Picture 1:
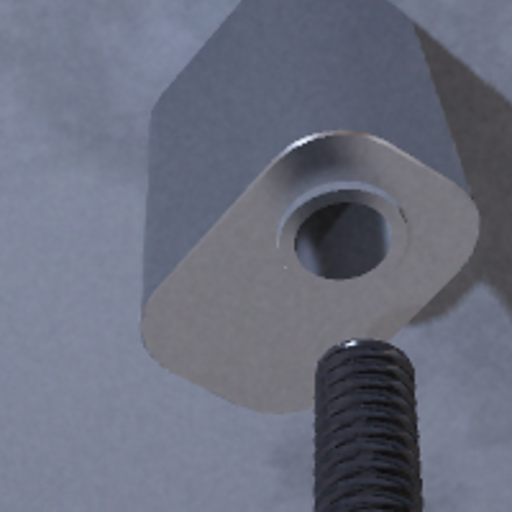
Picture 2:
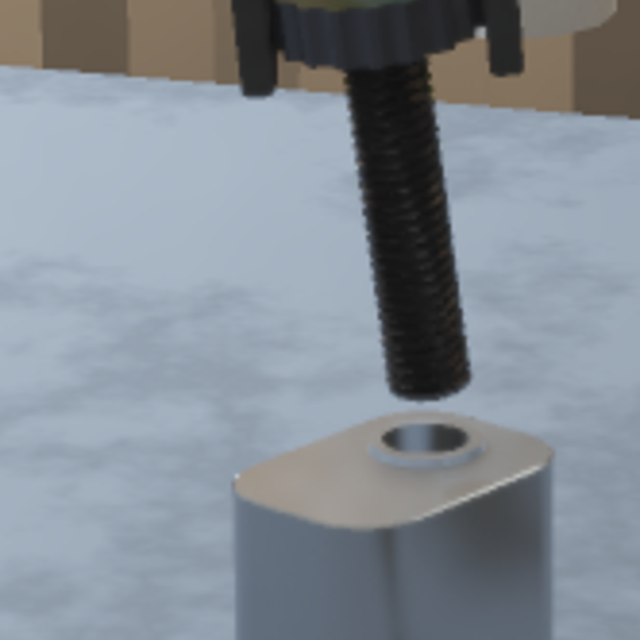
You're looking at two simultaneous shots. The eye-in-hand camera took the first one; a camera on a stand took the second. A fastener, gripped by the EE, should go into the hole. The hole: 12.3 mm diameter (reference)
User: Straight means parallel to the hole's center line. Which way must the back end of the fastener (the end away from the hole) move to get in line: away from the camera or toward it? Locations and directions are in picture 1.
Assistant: Toward it

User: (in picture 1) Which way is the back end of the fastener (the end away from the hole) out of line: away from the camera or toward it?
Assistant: Away from the camera

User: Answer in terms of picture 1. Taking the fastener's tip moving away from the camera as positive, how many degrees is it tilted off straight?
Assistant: -4°

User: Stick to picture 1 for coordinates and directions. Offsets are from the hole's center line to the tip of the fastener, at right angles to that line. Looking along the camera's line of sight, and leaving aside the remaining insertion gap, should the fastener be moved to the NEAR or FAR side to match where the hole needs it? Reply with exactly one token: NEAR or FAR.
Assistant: NEAR

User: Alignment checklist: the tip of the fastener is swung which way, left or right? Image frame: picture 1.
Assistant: right
